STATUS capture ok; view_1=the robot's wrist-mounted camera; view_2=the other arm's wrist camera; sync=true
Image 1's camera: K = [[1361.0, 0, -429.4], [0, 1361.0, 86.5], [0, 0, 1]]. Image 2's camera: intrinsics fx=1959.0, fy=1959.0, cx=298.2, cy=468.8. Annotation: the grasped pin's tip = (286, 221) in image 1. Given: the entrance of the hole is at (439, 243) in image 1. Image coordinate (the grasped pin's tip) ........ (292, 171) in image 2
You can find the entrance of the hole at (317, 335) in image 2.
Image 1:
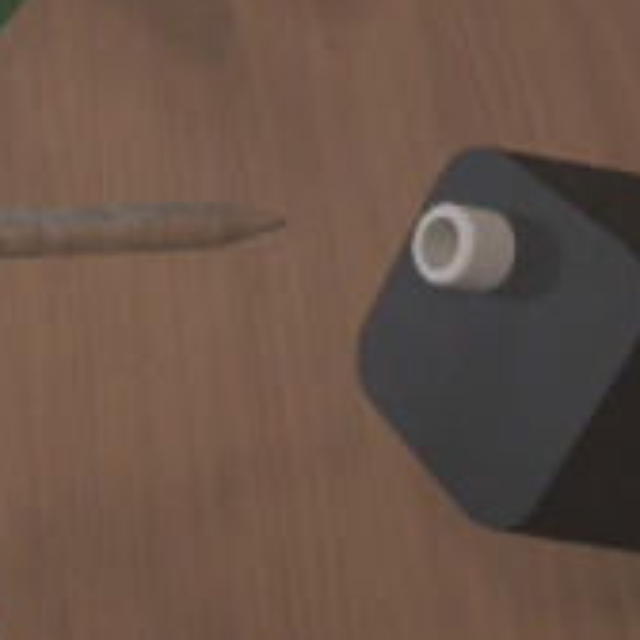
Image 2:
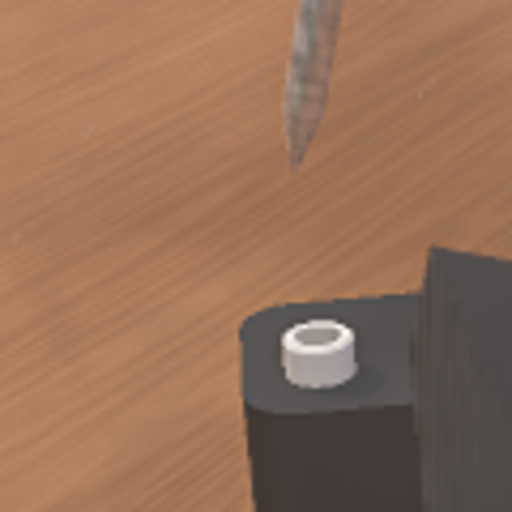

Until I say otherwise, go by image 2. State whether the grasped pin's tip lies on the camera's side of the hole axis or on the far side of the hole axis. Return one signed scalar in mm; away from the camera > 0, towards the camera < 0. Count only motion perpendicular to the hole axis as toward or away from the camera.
4.1
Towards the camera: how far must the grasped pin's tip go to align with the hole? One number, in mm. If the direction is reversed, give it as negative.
4.1
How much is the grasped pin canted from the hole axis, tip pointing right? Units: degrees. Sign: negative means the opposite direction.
-14
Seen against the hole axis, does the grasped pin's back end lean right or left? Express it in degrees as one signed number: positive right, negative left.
14
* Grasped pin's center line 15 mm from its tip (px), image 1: (134, 228)
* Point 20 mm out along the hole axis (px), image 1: (256, 211)
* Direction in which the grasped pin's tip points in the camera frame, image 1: [1.00, -0.05, -0.02]
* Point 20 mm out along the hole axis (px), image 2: (305, 176)
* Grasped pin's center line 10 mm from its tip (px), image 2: (306, 88)
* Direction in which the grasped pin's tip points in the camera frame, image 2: [-0.16, 0.87, 0.46]
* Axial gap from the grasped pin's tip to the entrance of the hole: 19.3 mm
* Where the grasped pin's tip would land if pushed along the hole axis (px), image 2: (305, 322)
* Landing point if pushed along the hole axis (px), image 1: (468, 253)
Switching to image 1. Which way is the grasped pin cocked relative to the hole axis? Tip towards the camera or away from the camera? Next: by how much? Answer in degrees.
5 degrees towards
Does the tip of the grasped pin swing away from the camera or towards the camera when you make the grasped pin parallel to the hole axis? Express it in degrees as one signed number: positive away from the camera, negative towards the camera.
5
